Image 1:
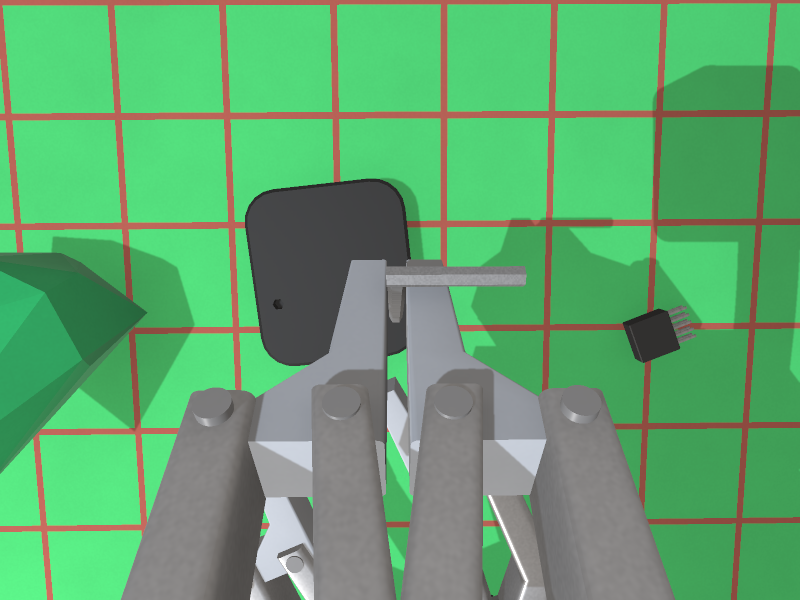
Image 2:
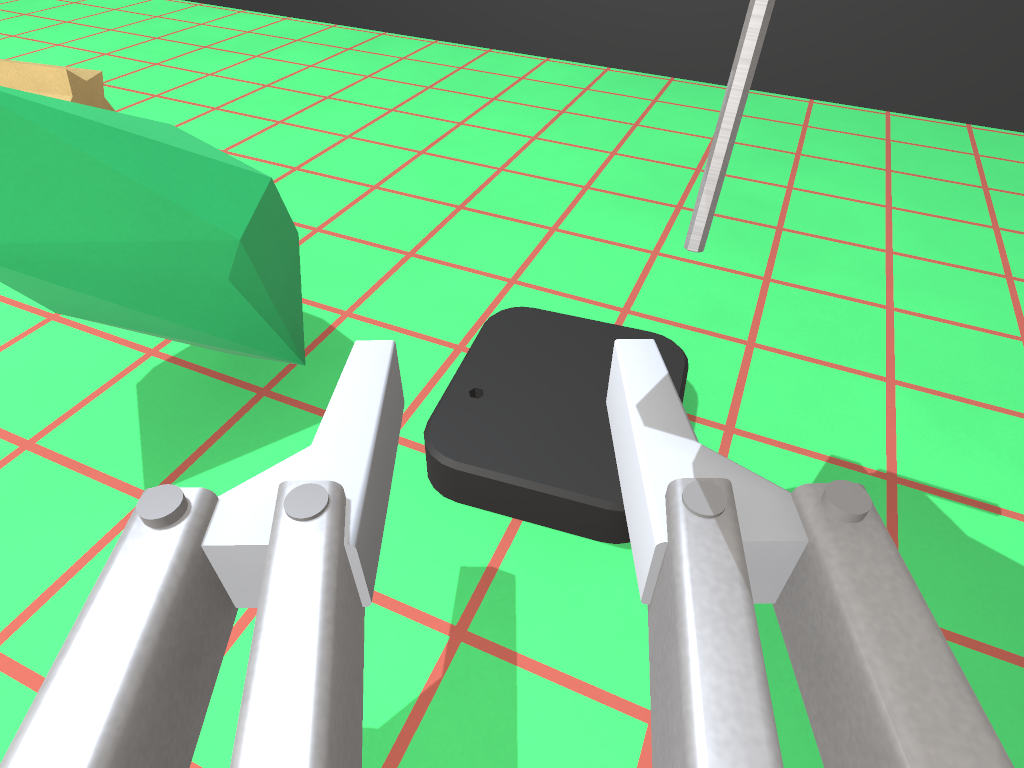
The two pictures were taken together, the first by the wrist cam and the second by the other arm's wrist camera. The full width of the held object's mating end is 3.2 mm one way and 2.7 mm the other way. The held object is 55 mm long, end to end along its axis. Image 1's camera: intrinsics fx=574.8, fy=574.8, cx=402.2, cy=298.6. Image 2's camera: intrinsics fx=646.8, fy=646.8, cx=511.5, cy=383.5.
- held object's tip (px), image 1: (395, 316)
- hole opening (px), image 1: (278, 304)
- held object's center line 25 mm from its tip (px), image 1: (396, 303)
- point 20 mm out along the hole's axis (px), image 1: (263, 313)
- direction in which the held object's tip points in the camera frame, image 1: [-0.02, 0.14, 0.99]
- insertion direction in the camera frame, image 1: [-0.01, -0.12, 0.99]
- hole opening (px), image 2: (476, 393)
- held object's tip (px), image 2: (693, 250)
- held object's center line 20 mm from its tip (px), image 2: (730, 115)
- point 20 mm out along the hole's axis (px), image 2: (475, 318)
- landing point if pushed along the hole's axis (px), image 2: (646, 438)
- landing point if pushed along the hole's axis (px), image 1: (396, 296)
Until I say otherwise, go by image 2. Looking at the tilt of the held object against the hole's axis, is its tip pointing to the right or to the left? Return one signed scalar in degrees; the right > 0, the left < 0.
-4
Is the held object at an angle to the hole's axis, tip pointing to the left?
yes
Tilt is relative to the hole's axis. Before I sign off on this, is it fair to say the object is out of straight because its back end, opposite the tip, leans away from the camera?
Yes
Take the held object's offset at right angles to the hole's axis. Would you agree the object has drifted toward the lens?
Yes
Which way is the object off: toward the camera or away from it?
Toward the camera, 7.9 mm.
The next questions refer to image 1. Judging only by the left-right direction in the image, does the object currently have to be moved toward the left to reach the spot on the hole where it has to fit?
Yes
